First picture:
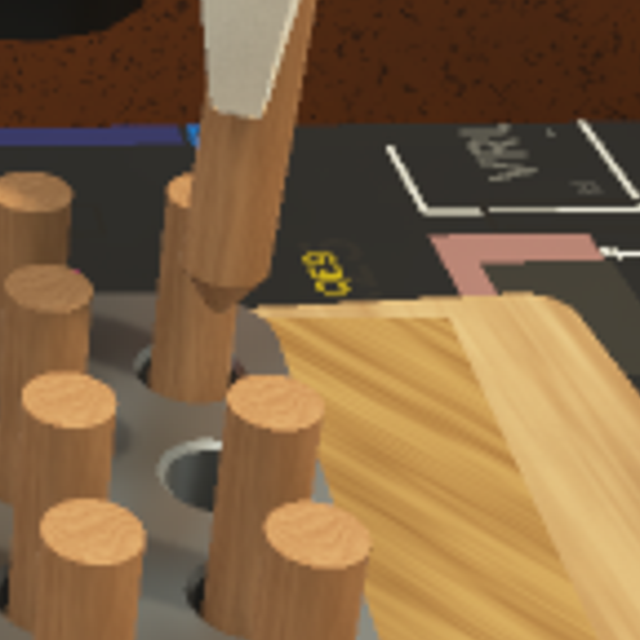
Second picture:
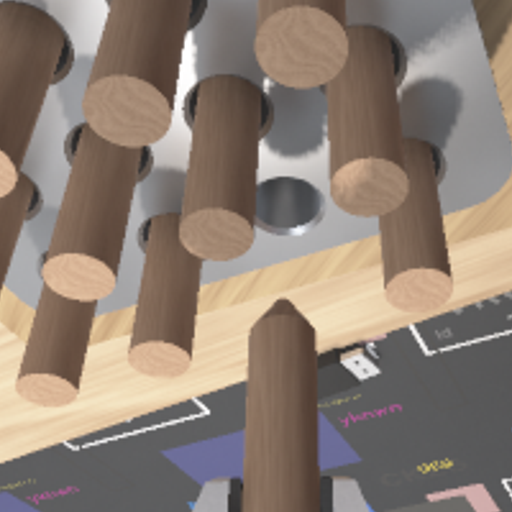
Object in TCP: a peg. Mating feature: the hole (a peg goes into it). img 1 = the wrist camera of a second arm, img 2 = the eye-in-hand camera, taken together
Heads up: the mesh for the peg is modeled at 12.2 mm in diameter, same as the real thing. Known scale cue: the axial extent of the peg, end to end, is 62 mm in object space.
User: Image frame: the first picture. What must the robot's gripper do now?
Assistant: Swing the peg's back end 2.3° left, pivoting on its tip. Shift the peg 0.27 cm right. Then push it straight in.
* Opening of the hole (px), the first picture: (217, 475)
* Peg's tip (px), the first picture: (217, 307)
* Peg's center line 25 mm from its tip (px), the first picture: (242, 154)
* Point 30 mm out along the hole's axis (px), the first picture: (237, 304)
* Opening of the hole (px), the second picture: (285, 207)
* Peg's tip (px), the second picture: (283, 303)
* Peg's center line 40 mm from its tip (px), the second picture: (281, 505)
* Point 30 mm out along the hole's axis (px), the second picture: (283, 316)
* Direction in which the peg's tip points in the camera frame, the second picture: [-0.03, -0.79, 0.62]
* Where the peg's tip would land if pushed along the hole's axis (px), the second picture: (285, 197)
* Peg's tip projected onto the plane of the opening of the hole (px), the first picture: (199, 471)

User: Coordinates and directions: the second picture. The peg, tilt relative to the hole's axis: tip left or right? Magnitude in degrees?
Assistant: Left, 0.5°

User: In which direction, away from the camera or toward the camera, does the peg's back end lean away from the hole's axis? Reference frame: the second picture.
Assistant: Away
